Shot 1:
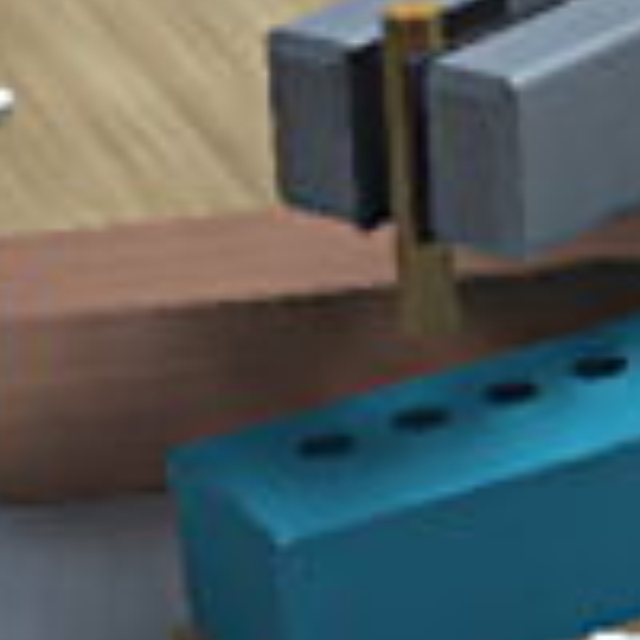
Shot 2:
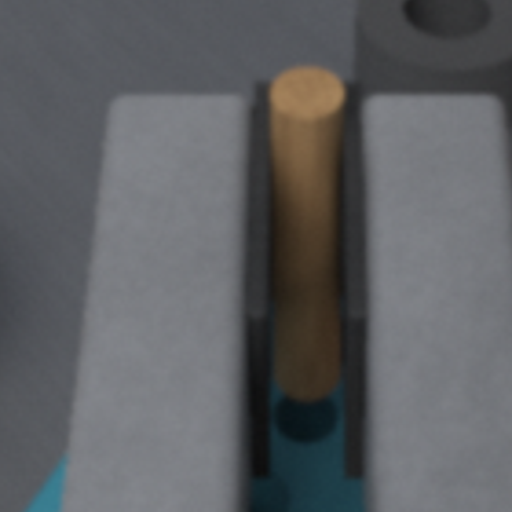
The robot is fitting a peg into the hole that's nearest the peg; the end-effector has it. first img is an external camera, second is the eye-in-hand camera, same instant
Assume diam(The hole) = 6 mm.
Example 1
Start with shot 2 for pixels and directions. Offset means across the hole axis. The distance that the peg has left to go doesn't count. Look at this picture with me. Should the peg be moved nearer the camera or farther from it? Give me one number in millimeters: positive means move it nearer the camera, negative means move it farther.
-3 mm
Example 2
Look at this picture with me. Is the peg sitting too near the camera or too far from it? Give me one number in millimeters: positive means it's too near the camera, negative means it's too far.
+3 mm
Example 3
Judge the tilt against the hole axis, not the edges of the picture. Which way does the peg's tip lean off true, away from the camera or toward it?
Away
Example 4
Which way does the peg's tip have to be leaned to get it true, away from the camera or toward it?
Toward
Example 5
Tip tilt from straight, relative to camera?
4° away from the camera.
